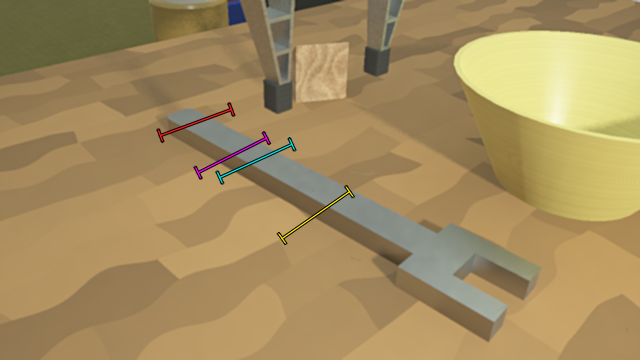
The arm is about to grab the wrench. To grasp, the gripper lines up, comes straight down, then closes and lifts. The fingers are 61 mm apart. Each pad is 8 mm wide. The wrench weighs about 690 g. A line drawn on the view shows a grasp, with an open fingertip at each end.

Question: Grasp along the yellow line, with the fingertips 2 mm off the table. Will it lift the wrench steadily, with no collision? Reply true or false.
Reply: true
